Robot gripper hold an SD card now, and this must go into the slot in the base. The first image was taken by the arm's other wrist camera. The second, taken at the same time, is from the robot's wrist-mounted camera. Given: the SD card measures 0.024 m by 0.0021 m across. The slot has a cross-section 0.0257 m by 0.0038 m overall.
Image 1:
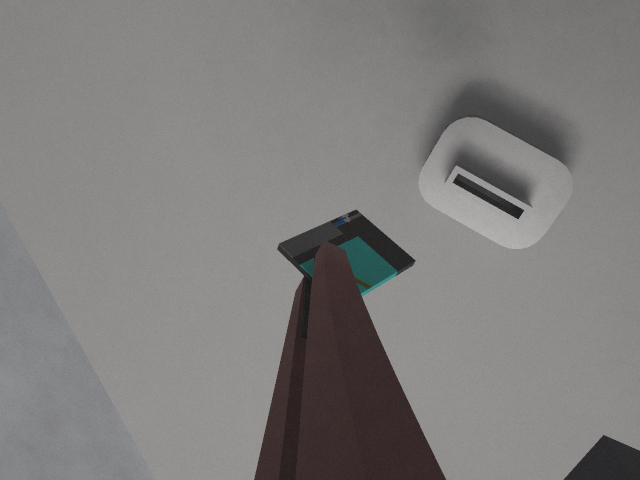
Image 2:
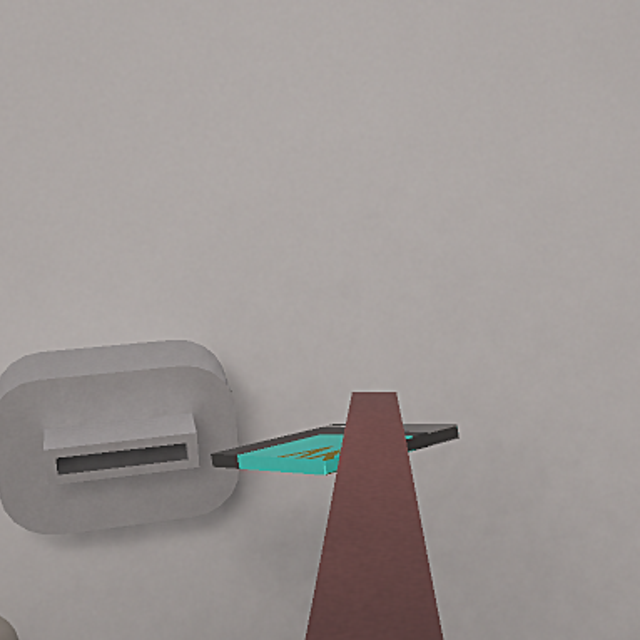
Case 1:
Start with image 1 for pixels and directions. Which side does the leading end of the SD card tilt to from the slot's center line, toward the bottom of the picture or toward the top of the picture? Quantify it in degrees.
Up, 7°

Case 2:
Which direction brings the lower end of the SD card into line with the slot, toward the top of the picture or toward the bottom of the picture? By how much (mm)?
Up, 5.4 mm

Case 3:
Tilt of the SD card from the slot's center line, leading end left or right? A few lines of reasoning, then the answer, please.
Leading end at (384, 236)
30 mm back along its center line: (313, 273)
If it were straight, that would be at (368, 269)
The difference has a component of 59.0 px left
At about 3.95 px/mm, that's 59.0 / 3.95 = 14.9 mm
Its rear end leans asin(14.9 / 30) = 30° that way, so its leading end points right
=> Right
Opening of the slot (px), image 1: (488, 196)
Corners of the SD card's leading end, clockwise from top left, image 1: (356, 209), (416, 260), (413, 265), (354, 214)
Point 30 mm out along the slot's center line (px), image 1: (493, 216)
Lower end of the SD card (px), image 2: (275, 444)
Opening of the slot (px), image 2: (123, 458)
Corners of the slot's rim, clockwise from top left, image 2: (55, 458), (187, 442), (188, 459), (57, 475)
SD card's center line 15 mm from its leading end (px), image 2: (326, 446)
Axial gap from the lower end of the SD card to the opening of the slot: 39.8 mm
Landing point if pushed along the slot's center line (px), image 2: (240, 358)
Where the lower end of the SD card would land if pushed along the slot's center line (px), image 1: (398, 207)
